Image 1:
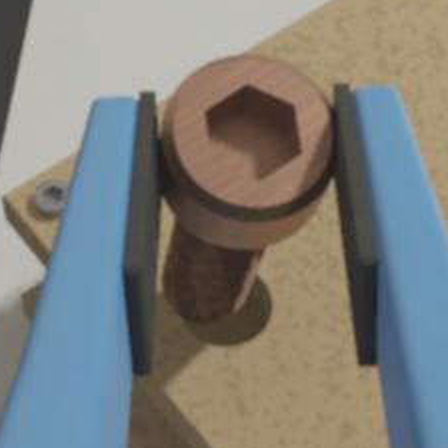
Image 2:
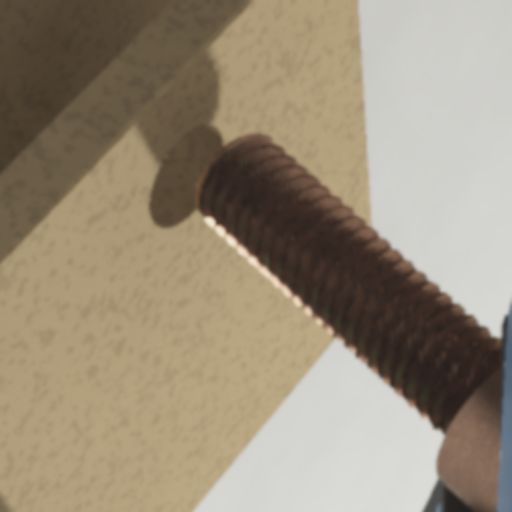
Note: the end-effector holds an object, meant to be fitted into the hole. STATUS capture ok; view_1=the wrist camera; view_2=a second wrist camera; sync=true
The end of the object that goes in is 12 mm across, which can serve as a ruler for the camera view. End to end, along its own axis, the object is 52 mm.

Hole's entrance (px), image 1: [225, 304]
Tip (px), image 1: [203, 284]
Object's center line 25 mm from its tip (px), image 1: [224, 222]
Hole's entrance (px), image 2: [187, 176]
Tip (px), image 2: [234, 176]
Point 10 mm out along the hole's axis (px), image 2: [258, 220]
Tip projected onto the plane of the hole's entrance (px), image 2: [194, 152]
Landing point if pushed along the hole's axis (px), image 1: [203, 303]

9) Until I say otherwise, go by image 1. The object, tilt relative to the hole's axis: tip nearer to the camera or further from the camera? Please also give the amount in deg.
12° further

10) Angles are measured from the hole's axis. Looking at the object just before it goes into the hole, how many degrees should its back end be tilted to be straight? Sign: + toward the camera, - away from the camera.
-12°

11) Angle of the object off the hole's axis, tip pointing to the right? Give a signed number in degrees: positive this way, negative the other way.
-5

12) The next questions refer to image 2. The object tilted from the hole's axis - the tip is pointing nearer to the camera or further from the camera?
Further

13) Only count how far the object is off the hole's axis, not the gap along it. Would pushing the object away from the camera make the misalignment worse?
No
